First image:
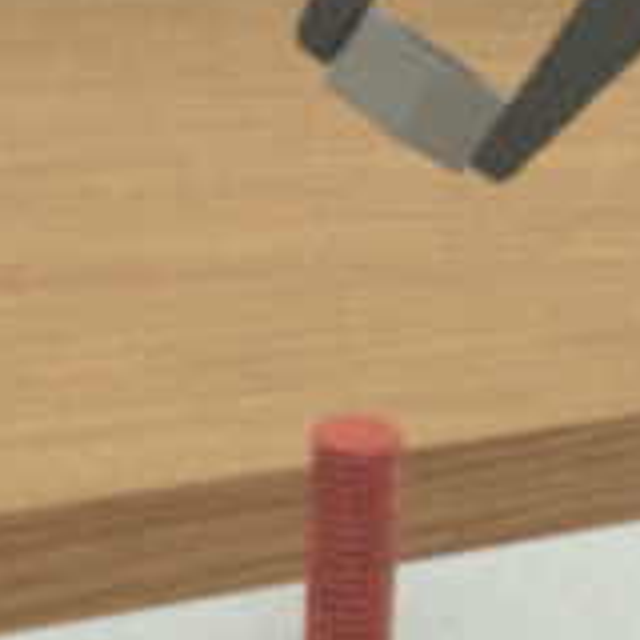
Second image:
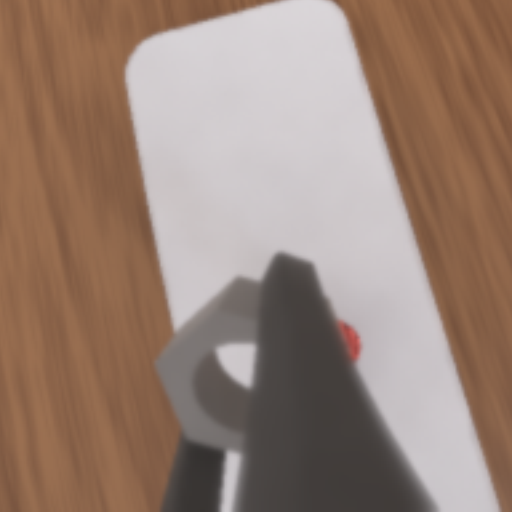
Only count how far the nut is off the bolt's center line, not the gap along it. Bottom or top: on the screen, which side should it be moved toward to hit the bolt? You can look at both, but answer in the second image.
top
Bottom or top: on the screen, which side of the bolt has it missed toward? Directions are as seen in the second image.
bottom
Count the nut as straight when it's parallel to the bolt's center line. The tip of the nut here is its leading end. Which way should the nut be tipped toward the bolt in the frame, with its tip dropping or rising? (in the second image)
dropping
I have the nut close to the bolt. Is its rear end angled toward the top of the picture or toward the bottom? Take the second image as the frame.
Bottom
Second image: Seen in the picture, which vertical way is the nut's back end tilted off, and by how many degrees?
Down, 30°
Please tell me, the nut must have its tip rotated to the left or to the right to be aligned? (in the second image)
To the left.
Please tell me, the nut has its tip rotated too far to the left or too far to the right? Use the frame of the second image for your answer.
Too far to the right.
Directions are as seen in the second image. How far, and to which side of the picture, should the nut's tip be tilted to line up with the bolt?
4° to the left
